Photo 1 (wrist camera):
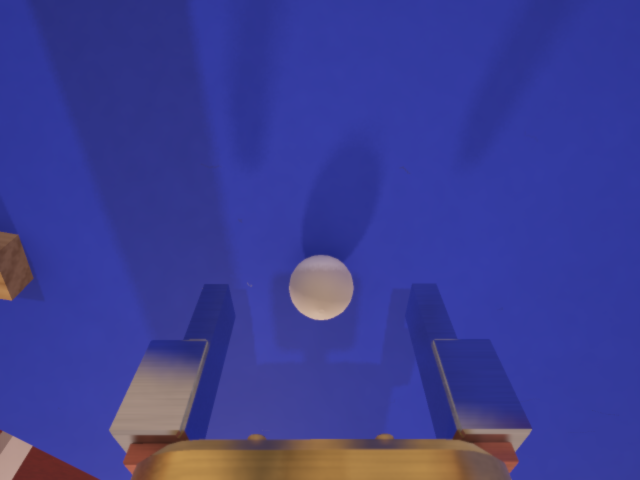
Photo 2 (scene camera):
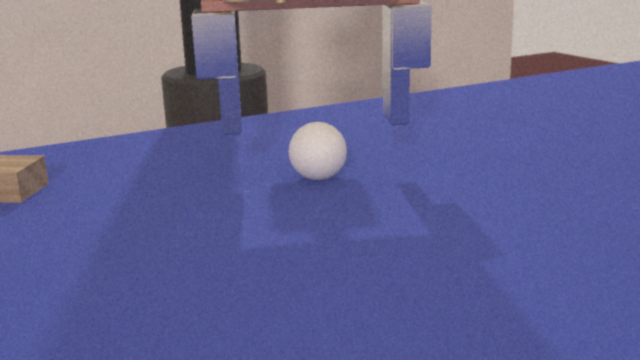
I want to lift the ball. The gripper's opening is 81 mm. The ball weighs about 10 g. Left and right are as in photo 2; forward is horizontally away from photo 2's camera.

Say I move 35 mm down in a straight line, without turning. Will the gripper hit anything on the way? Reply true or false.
true
